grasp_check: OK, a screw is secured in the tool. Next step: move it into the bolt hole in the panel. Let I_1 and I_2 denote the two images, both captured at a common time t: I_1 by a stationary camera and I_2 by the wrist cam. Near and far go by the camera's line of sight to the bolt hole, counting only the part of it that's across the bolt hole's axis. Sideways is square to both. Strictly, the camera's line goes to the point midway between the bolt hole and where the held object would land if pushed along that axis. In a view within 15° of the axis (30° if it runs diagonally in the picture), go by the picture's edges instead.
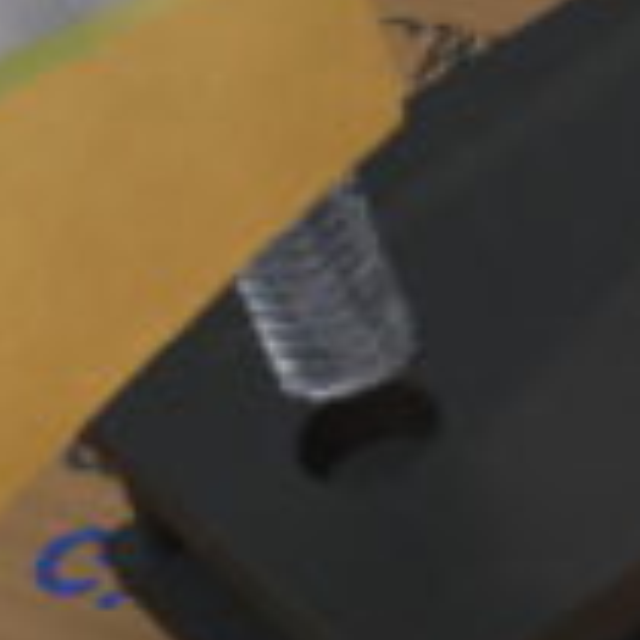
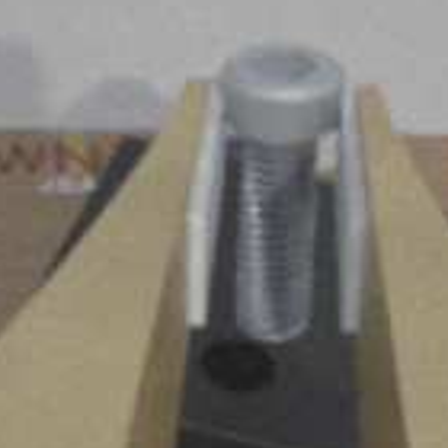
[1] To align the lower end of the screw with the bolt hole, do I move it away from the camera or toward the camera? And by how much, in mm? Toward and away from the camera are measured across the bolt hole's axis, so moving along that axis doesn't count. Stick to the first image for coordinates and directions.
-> 4.4 mm away
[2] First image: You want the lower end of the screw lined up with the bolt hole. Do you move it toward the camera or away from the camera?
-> Away
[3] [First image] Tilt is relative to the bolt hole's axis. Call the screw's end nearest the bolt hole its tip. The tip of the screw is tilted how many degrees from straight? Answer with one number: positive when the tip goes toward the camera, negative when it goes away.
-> +8°
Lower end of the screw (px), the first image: [348, 358]
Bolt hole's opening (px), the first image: [368, 432]
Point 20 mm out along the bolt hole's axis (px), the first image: [302, 259]
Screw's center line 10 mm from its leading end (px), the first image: [308, 260]
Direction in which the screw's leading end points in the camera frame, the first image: [0.20, 0.78, 0.59]
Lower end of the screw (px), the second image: [273, 319]
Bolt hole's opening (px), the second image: [238, 364]
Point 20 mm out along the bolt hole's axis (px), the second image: [256, 272]
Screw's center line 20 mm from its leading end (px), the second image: [277, 216]
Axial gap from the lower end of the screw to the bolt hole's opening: 12.0 mm
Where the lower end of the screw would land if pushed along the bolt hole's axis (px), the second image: [261, 374]
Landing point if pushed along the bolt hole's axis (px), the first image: [387, 461]
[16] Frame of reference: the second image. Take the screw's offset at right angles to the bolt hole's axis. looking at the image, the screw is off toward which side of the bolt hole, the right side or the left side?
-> the right side
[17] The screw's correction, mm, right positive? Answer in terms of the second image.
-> -4.2 mm
